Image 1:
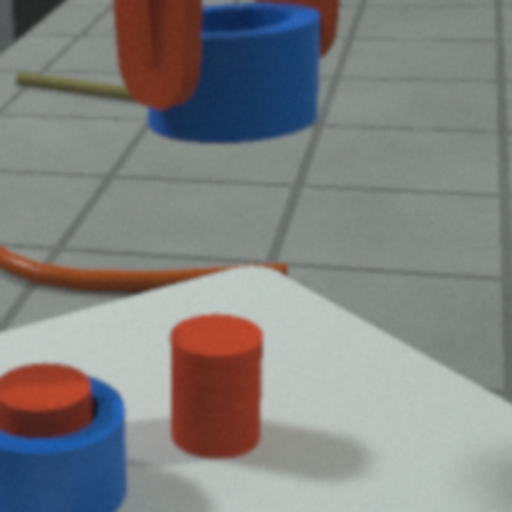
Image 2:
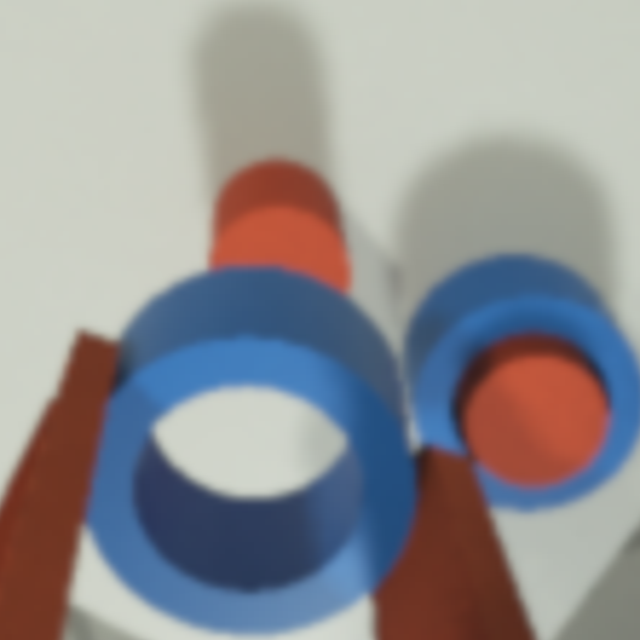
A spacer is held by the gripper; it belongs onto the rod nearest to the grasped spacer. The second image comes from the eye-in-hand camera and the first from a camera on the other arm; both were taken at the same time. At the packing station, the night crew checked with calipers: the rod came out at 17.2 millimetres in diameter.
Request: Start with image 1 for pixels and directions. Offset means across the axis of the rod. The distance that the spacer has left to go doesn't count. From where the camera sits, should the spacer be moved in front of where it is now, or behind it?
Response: in front
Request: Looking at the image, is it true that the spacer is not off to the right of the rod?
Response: No
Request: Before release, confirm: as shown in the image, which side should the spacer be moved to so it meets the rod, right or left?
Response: Left
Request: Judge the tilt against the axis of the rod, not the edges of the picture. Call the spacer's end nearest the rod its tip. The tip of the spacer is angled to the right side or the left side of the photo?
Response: It is angled to the right side.
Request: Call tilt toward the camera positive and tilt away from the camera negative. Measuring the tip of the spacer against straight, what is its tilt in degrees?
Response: +2.5°
